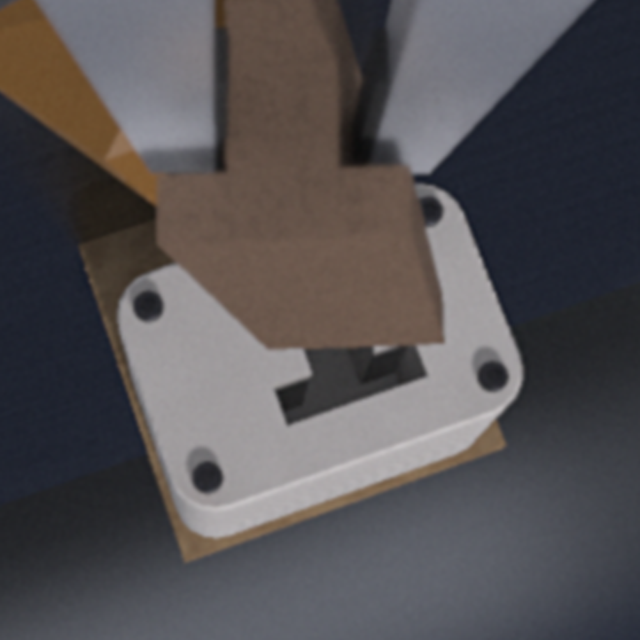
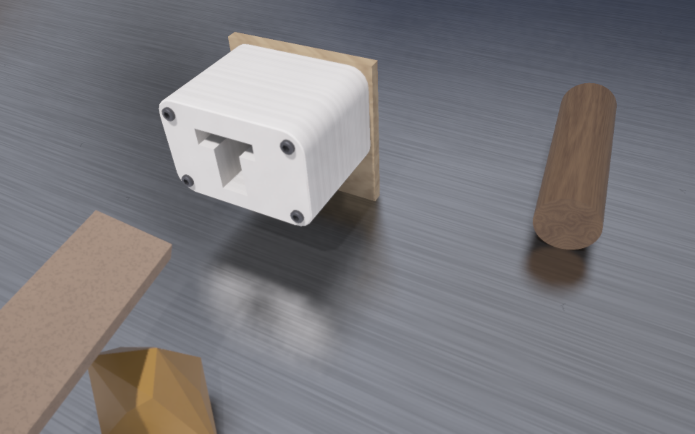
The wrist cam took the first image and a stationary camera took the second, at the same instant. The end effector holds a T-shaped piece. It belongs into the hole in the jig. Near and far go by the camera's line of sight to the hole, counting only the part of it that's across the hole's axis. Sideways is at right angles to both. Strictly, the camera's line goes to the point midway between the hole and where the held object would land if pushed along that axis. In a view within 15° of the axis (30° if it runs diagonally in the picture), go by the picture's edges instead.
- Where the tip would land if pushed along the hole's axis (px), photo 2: (228, 165)
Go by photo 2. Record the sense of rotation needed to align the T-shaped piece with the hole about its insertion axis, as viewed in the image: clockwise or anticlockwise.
anticlockwise
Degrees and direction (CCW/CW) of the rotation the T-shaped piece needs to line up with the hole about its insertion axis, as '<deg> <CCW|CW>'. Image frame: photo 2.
19.0 CCW
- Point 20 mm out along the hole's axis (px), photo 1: (340, 303)
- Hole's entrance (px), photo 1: (332, 331)
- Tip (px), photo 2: (133, 253)
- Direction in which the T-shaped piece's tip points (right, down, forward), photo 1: [0.11, 0.21, 0.97]
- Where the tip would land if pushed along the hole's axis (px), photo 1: (332, 331)
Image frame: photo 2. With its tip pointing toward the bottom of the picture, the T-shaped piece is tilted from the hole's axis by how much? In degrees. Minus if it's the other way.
-6.8
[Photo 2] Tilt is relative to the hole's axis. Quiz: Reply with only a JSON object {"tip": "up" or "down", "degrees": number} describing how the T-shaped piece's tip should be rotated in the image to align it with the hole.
{"tip": "down", "degrees": 6.8}
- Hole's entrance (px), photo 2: (229, 165)
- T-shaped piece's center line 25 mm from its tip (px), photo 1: (335, 222)
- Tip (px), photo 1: (353, 259)
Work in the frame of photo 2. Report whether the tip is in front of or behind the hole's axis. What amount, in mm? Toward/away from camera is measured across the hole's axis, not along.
0.1 mm in front
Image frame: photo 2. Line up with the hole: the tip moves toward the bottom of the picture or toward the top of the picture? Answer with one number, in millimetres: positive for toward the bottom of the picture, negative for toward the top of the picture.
0.1
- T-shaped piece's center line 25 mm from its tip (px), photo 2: (80, 316)
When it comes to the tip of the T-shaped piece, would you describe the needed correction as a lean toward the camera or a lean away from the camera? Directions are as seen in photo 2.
Toward
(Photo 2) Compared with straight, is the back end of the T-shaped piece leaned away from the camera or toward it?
Toward the camera
